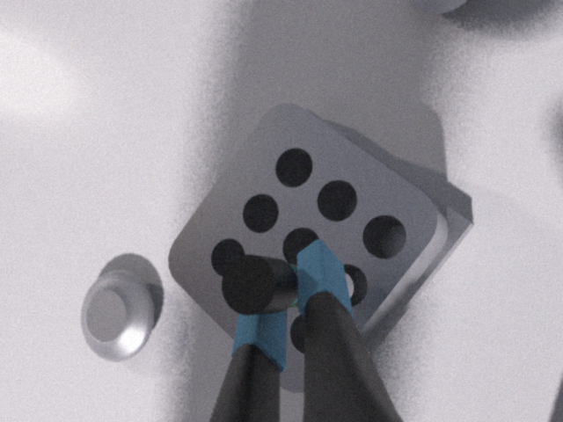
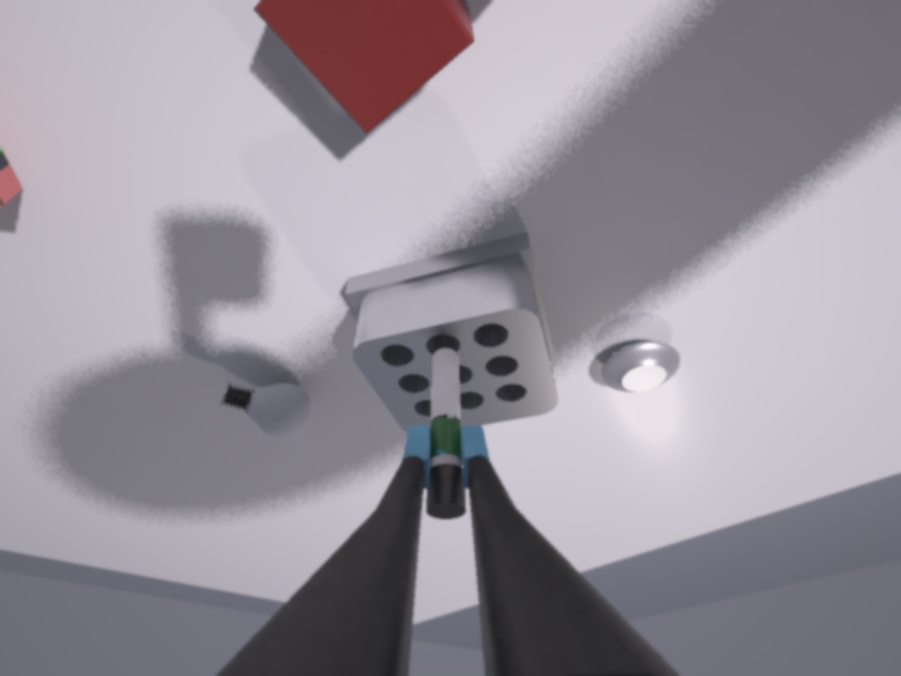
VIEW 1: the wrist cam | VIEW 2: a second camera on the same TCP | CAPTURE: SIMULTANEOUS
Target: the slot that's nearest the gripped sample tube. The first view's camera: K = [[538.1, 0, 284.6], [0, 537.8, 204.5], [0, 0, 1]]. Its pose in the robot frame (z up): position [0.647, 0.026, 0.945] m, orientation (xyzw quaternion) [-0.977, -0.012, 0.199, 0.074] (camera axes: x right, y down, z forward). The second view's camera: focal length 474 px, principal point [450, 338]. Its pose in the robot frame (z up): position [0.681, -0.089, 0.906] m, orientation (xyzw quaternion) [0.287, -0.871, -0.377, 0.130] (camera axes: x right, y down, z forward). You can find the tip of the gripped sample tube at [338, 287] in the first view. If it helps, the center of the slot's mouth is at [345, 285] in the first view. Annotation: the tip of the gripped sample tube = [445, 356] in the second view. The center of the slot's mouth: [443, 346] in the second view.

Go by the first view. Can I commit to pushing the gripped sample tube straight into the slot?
Yes. It's lined up and straight, so guide it straight in.
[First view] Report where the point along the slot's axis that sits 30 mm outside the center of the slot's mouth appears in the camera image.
[313, 284]
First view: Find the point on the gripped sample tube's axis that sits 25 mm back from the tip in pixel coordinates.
[310, 286]
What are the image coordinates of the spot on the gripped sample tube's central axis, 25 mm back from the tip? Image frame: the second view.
[445, 409]
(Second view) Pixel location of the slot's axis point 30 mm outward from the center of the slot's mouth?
[443, 408]
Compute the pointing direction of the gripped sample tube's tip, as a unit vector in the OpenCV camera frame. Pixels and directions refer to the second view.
[-0.01, -0.73, 0.68]
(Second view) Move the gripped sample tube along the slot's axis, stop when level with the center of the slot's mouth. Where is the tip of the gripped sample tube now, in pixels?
[445, 346]
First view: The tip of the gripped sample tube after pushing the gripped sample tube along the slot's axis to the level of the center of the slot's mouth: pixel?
[343, 287]
